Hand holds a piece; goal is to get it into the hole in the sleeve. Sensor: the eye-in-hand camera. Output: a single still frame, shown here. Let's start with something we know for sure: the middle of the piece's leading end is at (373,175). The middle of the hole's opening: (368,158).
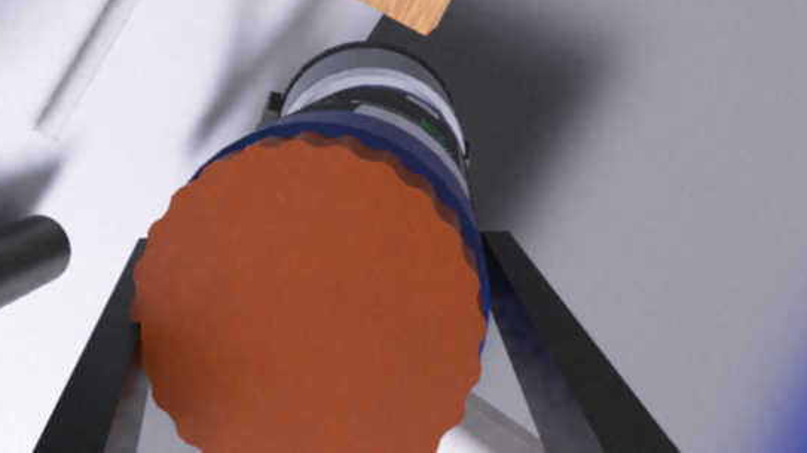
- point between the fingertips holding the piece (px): (323,254)
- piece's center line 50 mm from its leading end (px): (356,208)
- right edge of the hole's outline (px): (455,151)
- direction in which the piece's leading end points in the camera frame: [0.18, -0.01, 0.98]
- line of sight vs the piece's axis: 10 deg
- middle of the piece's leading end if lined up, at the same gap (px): (372,196)
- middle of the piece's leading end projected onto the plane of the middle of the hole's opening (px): (369,139)

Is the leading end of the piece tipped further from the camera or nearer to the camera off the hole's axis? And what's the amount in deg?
further, 13 deg

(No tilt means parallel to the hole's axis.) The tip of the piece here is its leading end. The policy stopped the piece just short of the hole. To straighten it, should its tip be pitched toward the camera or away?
Its tip should be pitched toward the camera.

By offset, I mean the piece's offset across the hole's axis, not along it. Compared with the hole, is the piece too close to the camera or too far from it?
Too close

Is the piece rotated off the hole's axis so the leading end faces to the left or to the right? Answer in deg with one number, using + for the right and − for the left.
6
